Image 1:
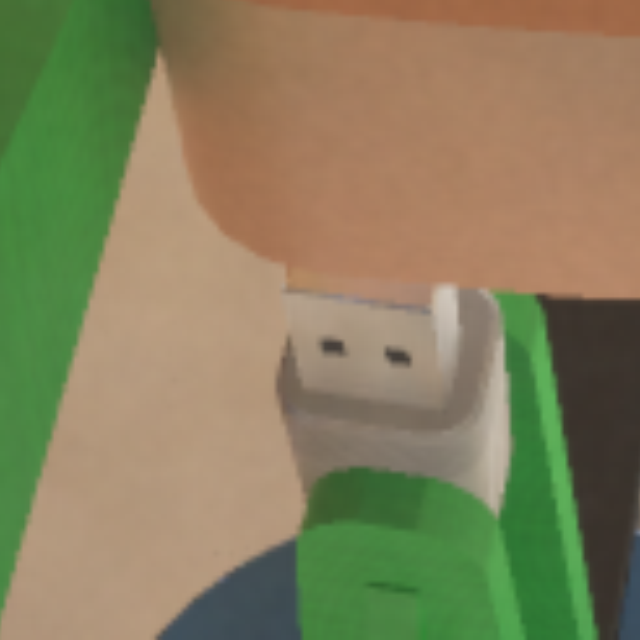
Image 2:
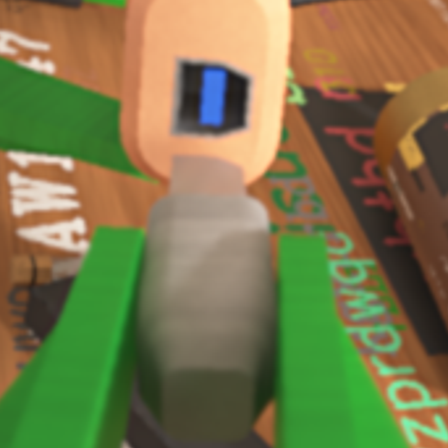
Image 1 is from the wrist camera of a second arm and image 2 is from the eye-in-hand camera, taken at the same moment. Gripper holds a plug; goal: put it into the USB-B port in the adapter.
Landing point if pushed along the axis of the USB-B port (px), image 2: [212, 143]
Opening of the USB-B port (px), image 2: [212, 100]
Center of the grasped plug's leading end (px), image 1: [371, 242]
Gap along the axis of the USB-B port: 0.0112 m
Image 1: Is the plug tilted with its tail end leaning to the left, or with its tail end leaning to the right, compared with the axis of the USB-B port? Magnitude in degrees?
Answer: Right, 1.0°
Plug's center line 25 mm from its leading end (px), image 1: [404, 443]
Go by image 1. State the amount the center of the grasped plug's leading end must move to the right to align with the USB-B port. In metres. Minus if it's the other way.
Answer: 0.0051
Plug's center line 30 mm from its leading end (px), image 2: [207, 358]
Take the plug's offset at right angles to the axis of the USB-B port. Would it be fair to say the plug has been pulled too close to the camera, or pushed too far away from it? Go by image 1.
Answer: pushed
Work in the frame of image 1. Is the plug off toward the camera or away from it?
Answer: away
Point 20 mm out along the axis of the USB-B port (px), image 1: [478, 343]
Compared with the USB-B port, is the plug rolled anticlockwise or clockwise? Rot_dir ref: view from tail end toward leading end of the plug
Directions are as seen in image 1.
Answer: Anticlockwise
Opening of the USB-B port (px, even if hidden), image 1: [464, 134]
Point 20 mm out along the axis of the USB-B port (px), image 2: [202, 180]
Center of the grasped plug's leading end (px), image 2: [207, 189]
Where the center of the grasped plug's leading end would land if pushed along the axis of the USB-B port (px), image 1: [355, 117]
